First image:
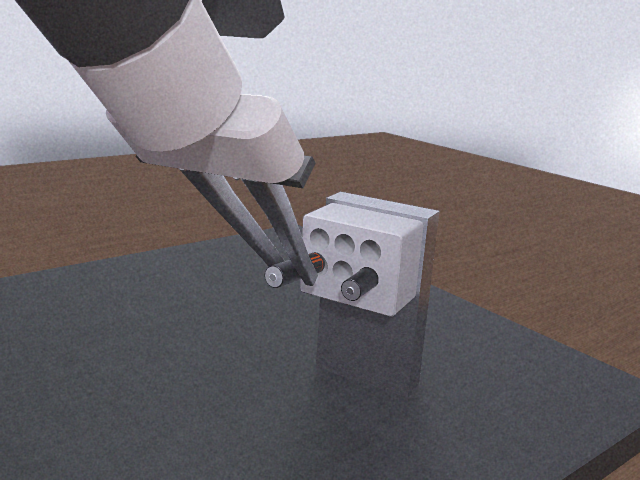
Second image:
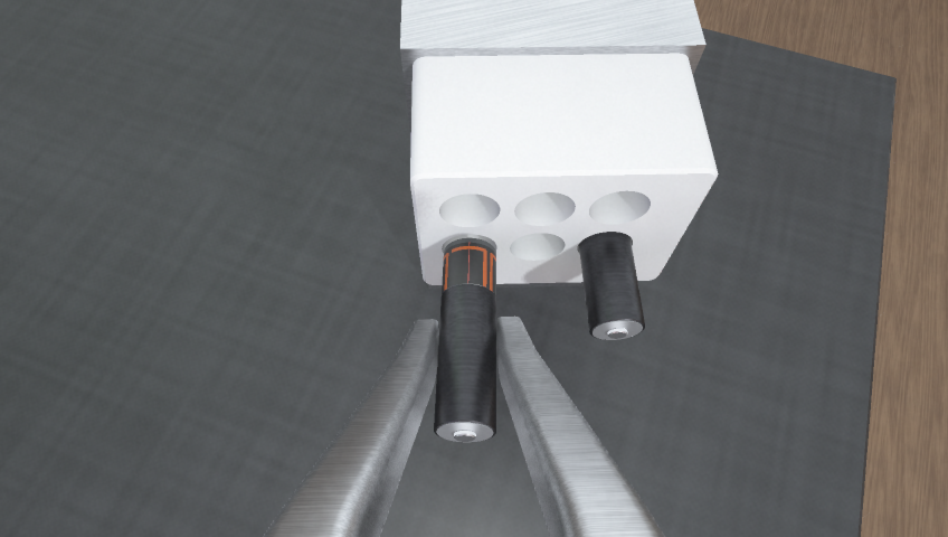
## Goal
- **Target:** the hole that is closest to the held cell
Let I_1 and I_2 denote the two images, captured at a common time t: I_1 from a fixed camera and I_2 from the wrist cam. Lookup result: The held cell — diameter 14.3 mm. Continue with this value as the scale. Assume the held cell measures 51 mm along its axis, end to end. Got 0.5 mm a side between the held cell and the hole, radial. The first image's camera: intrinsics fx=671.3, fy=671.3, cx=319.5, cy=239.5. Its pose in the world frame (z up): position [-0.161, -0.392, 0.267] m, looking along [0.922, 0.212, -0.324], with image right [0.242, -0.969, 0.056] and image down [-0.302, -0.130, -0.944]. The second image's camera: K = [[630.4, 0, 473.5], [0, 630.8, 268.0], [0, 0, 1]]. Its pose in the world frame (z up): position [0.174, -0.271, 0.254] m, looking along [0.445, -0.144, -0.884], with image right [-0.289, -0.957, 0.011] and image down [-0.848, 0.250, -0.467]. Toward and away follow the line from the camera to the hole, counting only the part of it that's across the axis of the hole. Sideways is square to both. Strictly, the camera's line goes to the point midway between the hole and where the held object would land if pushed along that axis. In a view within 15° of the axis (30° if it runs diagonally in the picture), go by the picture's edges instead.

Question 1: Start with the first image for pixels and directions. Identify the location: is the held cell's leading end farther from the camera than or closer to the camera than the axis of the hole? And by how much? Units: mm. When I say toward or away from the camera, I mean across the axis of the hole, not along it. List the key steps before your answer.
The first image: tip at (316, 262), hole at (318, 265)
The second image: tip at (470, 252), hole at (469, 248)
Let g be the gap along the axis, d the offset away from the first image's camera, and s the offset downward in the first image
s ≈ -2.3 mm
In the first image it looks 0.0 mm out along the axis: 0.57 g + 0.82 d = 0.0
In the second image it looks 1.1 mm out along the axis: 0.87 g + 0.3 d + 0.39 s = 1.1
Solving: g = 3.0 mm, d = -2.1 mm
Answer: closer, 2.1 mm
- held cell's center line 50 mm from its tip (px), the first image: (273, 276)
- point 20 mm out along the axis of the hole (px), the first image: (303, 274)
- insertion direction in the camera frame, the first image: [0.49, -0.26, 0.84]
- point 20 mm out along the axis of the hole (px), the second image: (471, 314)
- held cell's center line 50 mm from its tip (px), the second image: (464, 433)
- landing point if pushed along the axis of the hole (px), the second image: (469, 243)
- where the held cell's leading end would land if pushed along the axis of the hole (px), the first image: (318, 261)
